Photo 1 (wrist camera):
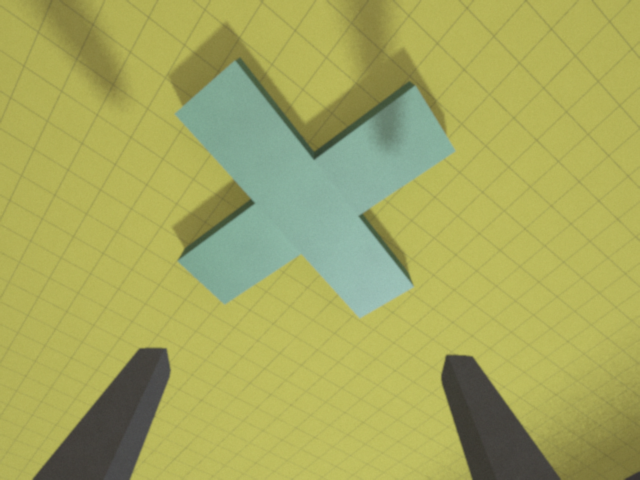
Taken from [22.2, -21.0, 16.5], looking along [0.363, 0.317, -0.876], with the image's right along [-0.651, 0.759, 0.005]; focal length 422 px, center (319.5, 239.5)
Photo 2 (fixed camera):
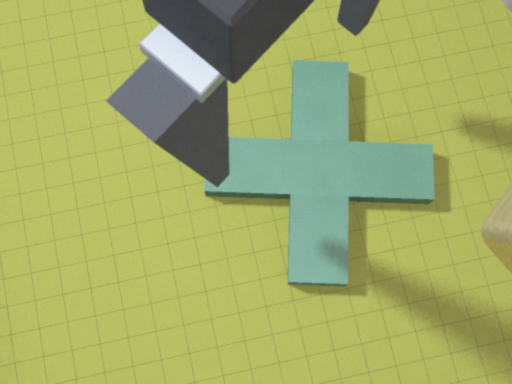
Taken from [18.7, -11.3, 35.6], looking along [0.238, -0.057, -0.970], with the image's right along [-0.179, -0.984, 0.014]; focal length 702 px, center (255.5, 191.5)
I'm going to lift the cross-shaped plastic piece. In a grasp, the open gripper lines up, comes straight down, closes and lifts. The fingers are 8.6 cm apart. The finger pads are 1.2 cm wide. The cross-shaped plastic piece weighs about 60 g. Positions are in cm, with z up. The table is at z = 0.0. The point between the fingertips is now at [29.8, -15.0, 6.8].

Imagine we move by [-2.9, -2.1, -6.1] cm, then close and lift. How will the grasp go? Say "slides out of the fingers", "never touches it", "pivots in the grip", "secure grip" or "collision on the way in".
secure grip

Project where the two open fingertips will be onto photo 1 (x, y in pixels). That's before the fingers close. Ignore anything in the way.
[207, 180] and [422, 187]
